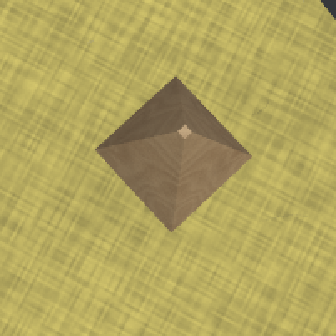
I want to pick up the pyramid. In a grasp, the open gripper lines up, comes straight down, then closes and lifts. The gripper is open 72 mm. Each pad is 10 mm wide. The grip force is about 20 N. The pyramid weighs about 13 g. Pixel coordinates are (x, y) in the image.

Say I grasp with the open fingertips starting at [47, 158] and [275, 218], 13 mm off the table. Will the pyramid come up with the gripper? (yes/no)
no
